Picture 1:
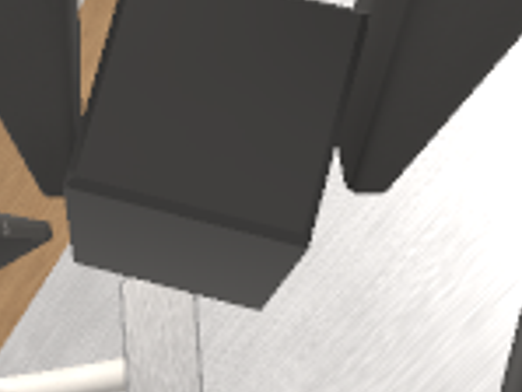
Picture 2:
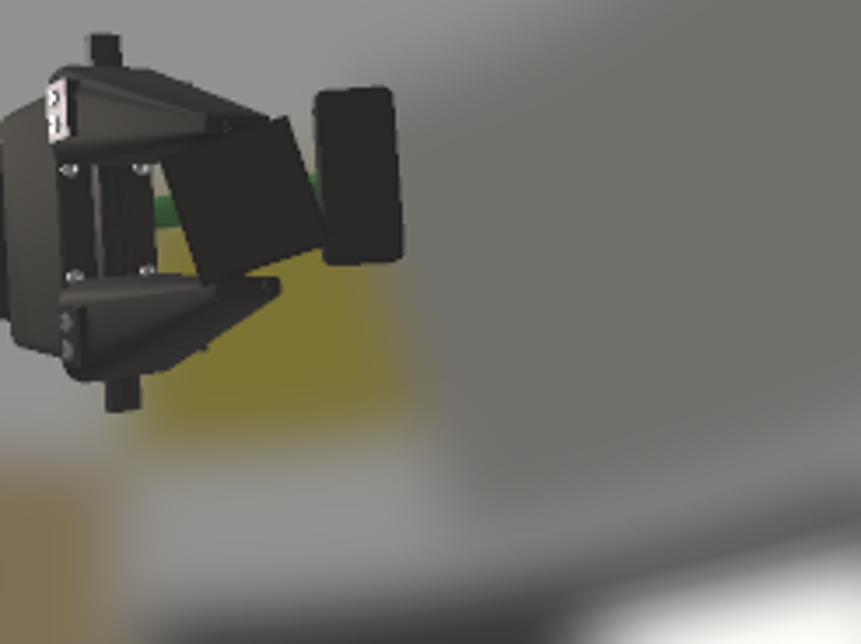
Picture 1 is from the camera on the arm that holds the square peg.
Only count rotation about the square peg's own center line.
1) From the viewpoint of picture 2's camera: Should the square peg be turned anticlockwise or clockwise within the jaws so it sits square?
clockwise

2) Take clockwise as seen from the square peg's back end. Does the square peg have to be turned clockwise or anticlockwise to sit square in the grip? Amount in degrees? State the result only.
anticlockwise, 15°

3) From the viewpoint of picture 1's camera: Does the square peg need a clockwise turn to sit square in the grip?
no

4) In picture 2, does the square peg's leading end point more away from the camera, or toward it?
toward

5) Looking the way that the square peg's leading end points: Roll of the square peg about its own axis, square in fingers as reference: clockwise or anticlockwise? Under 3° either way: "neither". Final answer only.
clockwise
